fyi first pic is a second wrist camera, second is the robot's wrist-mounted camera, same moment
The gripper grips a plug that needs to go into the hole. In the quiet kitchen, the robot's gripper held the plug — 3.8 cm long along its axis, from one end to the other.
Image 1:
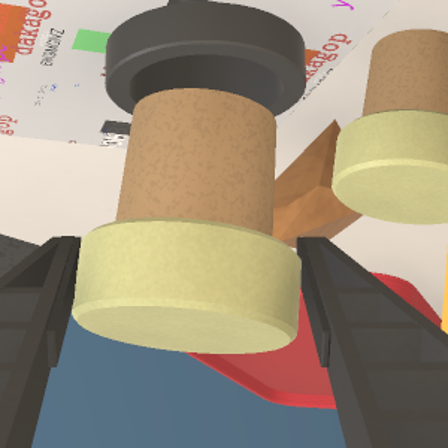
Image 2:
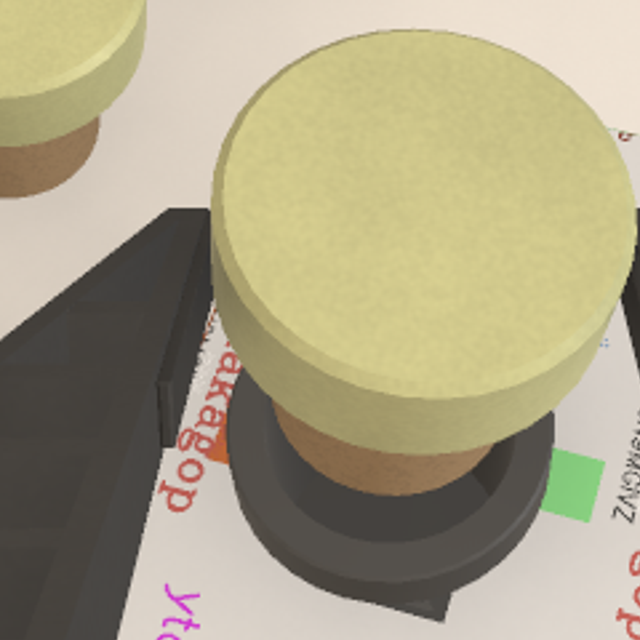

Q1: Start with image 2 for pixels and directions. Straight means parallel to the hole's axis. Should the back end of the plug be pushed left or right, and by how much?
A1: Left, 5°

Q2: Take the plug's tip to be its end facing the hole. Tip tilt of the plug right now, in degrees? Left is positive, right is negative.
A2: +5°

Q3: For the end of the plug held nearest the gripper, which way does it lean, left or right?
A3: right

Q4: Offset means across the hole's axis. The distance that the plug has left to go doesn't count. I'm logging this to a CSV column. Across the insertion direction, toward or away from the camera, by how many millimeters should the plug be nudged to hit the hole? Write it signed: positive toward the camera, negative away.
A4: 2.6
